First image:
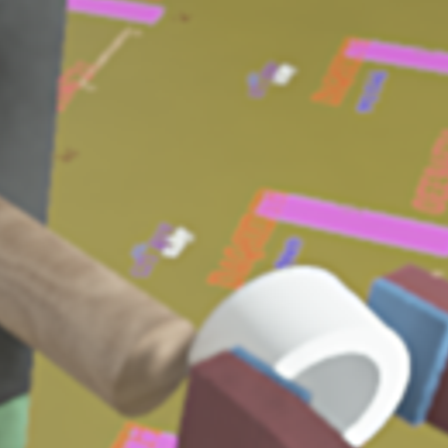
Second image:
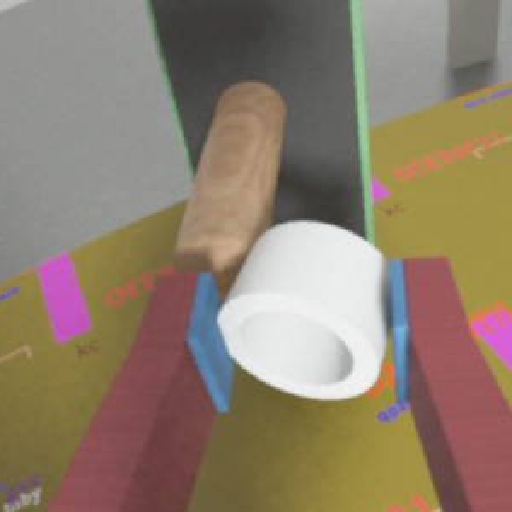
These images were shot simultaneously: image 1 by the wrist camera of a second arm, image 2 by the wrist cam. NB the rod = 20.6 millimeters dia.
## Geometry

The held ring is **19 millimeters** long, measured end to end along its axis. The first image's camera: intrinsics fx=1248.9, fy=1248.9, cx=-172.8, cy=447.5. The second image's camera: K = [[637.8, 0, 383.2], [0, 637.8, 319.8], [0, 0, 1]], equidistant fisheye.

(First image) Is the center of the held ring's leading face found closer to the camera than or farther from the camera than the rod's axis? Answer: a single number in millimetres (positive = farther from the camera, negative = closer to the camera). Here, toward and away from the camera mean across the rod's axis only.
+17.8

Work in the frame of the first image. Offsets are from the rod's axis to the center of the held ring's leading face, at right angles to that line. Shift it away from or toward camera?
Toward

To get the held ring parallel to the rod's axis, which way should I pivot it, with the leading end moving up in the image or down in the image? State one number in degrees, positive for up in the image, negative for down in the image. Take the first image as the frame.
-12

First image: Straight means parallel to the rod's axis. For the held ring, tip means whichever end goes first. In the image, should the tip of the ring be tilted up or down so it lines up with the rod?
down

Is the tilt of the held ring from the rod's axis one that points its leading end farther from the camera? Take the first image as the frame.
Yes

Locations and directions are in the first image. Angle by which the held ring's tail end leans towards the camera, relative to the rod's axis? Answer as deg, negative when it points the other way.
+11
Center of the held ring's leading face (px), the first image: [265, 342]
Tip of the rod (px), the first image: [155, 370]
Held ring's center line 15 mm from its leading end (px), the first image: [309, 390]
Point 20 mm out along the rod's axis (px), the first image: [237, 428]
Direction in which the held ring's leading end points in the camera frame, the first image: [-0.27, -0.64, 0.72]
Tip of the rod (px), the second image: [218, 269]
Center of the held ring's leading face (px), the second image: [324, 279]
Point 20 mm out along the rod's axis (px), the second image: [205, 341]
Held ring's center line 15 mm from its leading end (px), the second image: [302, 334]
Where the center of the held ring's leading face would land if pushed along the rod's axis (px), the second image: [324, 264]
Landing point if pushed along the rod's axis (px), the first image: [247, 330]

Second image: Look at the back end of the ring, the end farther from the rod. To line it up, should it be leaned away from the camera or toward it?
Toward it

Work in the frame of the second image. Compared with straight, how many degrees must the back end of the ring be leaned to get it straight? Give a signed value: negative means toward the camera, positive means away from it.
-5°
